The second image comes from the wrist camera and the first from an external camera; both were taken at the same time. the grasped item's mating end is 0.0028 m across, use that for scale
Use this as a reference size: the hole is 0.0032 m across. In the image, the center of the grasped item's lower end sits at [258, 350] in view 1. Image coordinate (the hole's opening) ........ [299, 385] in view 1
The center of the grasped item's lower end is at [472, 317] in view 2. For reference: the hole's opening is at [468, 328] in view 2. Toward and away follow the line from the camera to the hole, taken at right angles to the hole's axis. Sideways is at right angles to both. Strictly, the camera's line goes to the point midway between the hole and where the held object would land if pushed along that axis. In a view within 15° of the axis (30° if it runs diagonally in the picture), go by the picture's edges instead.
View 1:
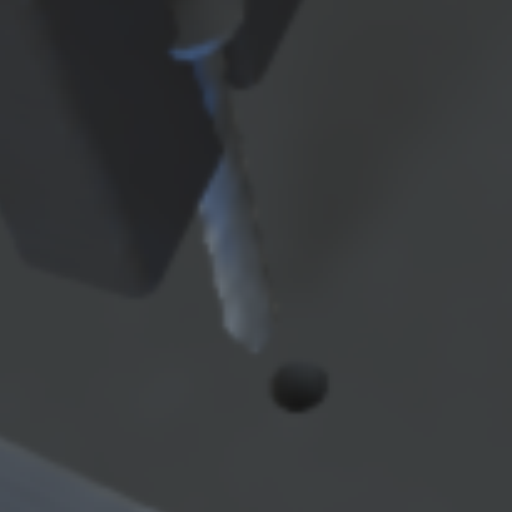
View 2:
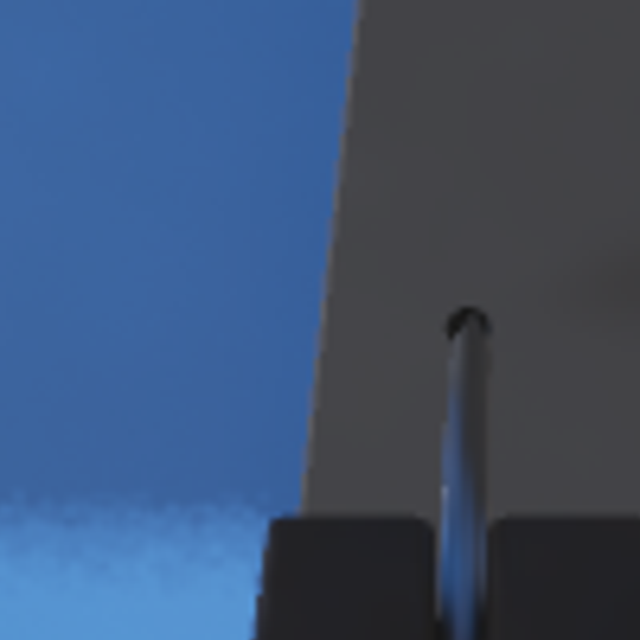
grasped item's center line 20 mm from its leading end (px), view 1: [223, 190]
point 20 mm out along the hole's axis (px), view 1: [234, 209]
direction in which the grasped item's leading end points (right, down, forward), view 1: [-0.04, 0.46, 0.89]
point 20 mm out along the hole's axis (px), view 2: [469, 476]
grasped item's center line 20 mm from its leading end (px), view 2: [465, 495]
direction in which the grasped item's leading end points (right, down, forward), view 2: [0.02, -0.55, 0.84]
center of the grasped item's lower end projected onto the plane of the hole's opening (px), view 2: [471, 300]
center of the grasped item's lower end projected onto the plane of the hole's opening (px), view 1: [266, 371]

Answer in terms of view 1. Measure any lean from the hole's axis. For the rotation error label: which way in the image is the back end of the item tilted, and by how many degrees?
Right, 3.4°

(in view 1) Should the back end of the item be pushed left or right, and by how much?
Left, 3.4°

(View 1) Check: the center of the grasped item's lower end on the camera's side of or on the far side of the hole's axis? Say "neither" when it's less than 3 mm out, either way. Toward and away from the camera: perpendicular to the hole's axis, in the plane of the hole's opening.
neither

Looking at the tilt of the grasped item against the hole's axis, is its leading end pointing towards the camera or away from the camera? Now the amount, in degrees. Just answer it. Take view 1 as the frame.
4.9° away

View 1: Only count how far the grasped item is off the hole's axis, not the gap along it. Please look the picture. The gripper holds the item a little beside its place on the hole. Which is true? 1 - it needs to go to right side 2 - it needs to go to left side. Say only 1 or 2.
1

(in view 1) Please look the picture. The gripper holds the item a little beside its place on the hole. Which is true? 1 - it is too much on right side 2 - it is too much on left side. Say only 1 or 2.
2

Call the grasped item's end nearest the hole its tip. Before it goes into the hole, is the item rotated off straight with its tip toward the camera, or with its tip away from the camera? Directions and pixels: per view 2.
It's rotated with its tip toward the camera.

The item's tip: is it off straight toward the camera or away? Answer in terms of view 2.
Toward, by 5.8°.
